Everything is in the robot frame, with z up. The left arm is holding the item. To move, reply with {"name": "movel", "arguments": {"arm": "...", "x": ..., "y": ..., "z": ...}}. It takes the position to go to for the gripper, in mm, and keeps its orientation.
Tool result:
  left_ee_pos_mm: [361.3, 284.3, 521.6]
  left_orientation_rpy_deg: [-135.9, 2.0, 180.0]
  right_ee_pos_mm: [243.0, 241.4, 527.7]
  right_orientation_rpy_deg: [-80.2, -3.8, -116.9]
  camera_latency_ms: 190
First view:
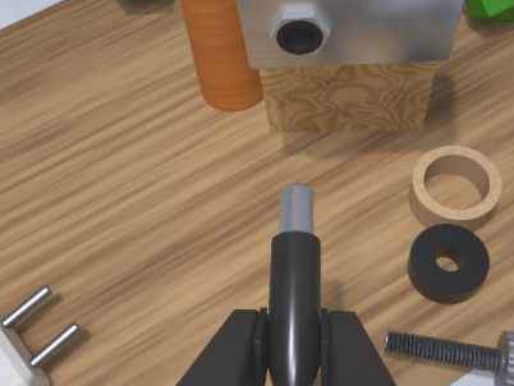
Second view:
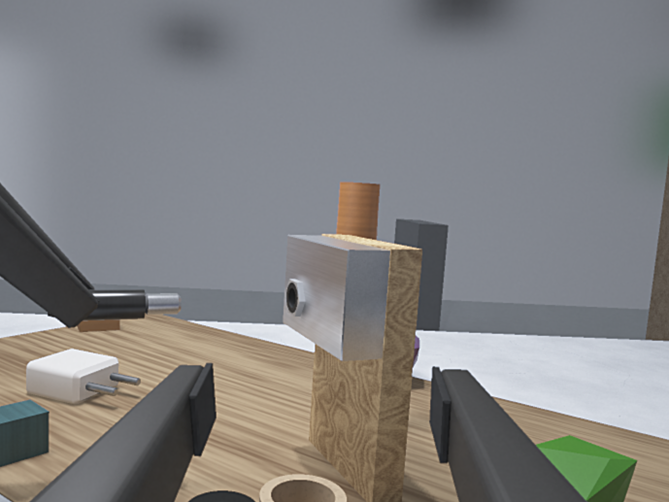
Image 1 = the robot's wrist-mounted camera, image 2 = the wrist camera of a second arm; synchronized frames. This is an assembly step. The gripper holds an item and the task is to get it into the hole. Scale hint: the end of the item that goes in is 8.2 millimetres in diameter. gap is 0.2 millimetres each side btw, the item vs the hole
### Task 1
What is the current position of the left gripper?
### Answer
[361.3, 284.3, 521.6]
